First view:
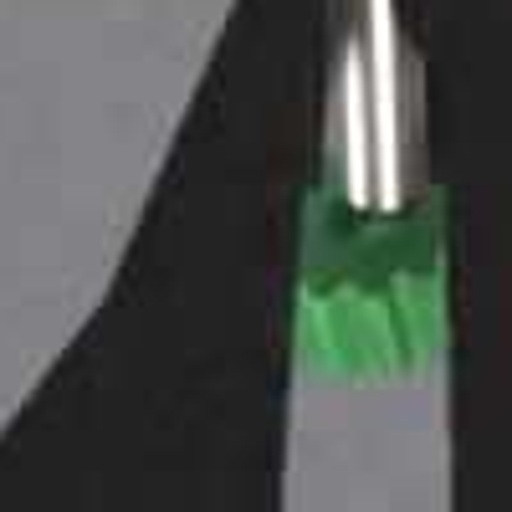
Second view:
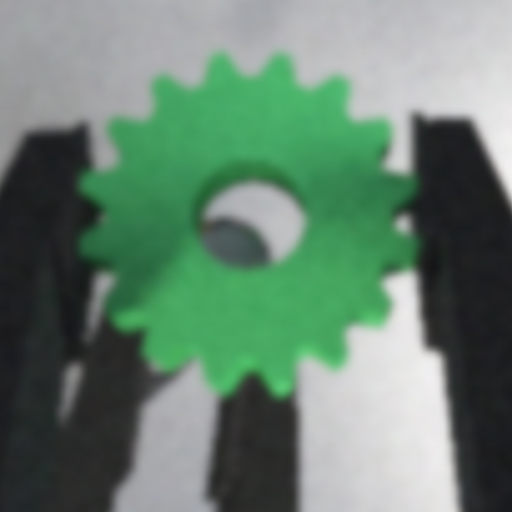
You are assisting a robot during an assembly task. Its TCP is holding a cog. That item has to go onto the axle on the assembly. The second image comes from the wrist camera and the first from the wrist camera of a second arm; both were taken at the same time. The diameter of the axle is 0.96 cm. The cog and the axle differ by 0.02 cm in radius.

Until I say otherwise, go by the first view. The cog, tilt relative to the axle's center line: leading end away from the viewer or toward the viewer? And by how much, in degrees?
3° away

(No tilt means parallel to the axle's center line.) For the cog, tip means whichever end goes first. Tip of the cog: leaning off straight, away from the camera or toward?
Away

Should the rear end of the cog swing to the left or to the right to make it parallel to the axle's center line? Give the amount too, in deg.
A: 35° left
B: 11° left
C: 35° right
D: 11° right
B

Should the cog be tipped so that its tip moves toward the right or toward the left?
Its tip should move toward the right.
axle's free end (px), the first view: (384, 193)
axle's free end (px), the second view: (227, 261)
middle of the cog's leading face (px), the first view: (370, 210)
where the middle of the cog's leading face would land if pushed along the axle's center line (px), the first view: (369, 181)

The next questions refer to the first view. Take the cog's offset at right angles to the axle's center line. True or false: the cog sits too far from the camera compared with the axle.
True
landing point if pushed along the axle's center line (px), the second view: (247, 242)
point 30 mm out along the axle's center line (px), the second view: (279, 200)
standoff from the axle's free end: 3.7 mm
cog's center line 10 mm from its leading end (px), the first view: (392, 286)
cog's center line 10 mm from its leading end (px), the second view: (248, 215)

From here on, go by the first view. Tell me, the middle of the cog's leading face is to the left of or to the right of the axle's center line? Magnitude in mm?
1.5 mm left

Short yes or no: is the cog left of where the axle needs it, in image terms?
Yes
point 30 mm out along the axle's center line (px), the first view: (394, 410)
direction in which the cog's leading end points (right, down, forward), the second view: [-0.03, 0.16, 0.99]
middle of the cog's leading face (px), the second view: (253, 235)

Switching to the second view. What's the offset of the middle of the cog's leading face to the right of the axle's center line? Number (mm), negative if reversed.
1.9
